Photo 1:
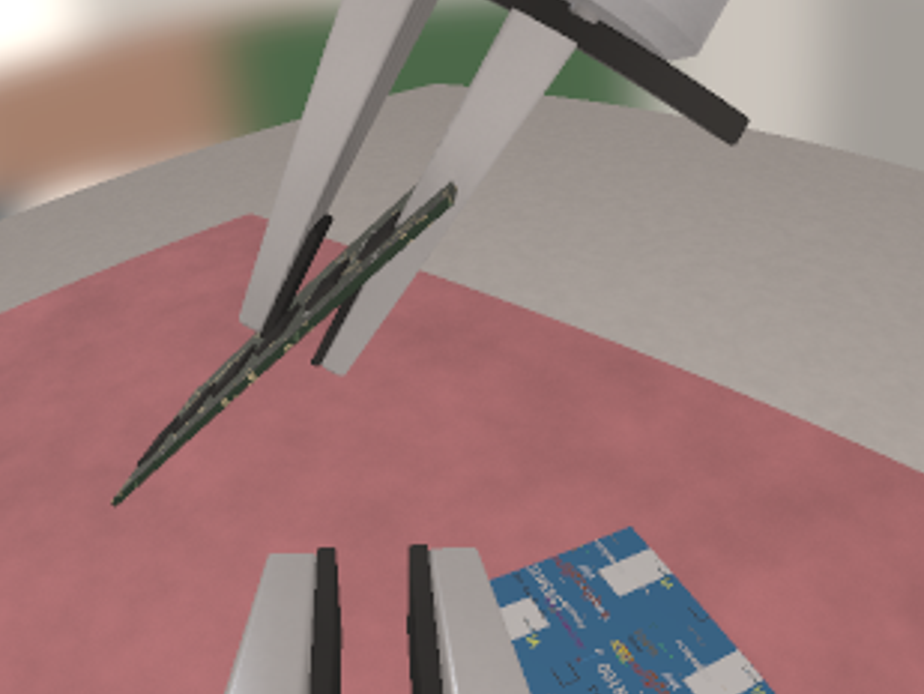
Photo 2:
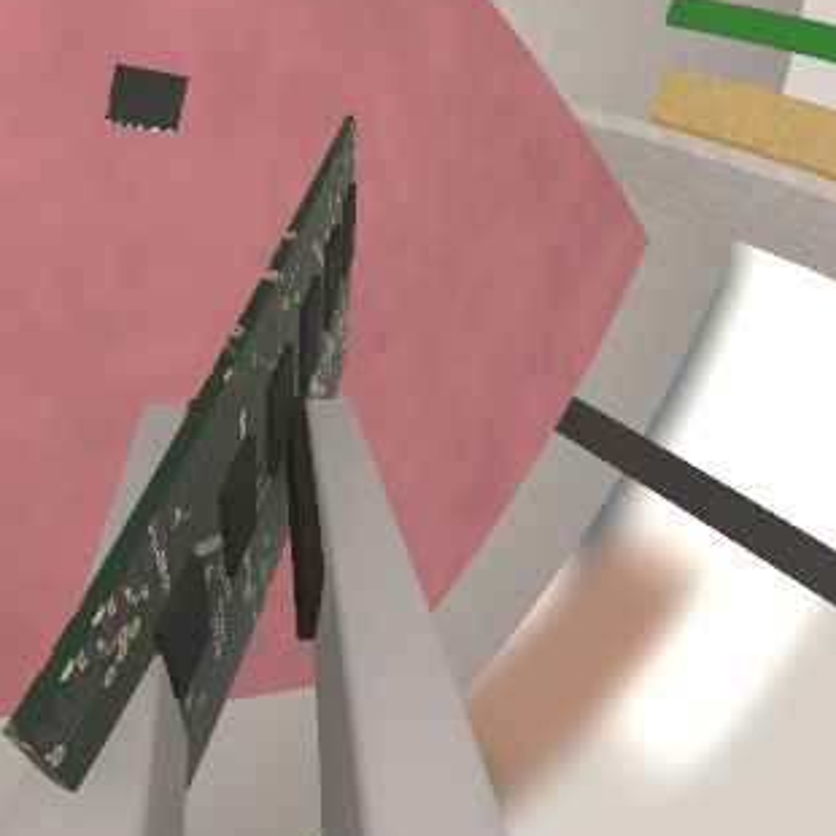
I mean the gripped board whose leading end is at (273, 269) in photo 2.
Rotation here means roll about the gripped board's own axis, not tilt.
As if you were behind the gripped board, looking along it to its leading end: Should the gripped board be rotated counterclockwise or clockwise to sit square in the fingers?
Clockwise
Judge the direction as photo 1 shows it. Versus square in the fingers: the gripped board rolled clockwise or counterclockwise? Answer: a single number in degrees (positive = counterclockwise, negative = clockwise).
-19
